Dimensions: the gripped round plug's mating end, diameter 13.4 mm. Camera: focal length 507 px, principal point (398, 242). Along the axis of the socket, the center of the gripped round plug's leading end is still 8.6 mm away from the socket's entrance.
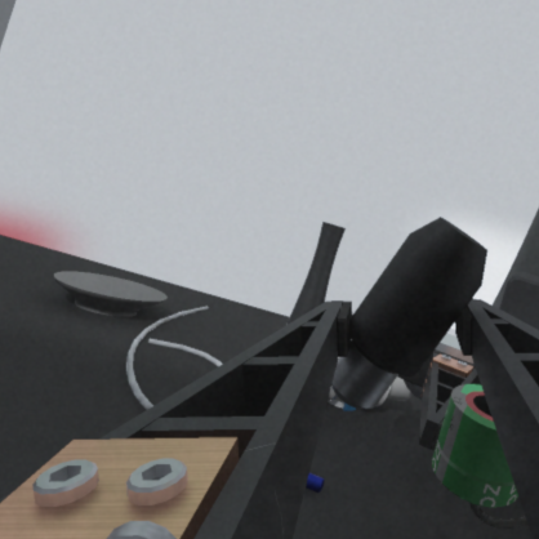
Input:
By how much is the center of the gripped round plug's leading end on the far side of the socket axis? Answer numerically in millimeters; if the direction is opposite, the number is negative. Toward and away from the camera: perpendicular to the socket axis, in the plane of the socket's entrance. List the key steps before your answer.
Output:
Tip at (348, 394), socket at (495, 407)
Gap along the axis ≈ 8.6 mm
Pushed straight in, it lands at (340, 426)
Its miss has a component of 67.1 px to the near side
Scale that way ≈ 1.79 px/mm
Offset = 67.1 / 1.79 = 37.5 mm
=> -37.5
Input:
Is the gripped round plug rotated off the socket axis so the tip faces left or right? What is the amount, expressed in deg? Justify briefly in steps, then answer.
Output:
Tip at (348, 394)
30 mm back along its center line: (422, 292)
If it were straight, that would be at (379, 273)
The difference has a component of 44.8 px right
At about 4.41 px/mm, that's 44.8 / 4.41 = 10.2 mm
Its tail end leans asin(10.2 / 30) = 20° that way, so its tip points left
=> Left, 20°
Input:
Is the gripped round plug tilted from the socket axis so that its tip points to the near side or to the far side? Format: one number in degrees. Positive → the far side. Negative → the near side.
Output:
-4
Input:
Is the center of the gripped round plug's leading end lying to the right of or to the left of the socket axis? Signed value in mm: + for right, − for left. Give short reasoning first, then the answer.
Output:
Tip at (348, 394), socket at (495, 407)
Gap along the axis ≈ 8.6 mm
Pushed straight in, it lands at (340, 426)
Its miss has a component of 142.5 px left
Scale that way ≈ 3.78 px/mm
Offset = 142.5 / 3.78 = 37.7 mm
=> -37.7
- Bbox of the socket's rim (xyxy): [473, 395, 519, 421]
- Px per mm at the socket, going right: 3.5
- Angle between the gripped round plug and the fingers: 89°
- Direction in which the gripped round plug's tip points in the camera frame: [-0.57, 0.81, 0.14]
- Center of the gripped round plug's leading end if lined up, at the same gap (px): (504, 381)
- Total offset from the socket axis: 53.2 mm
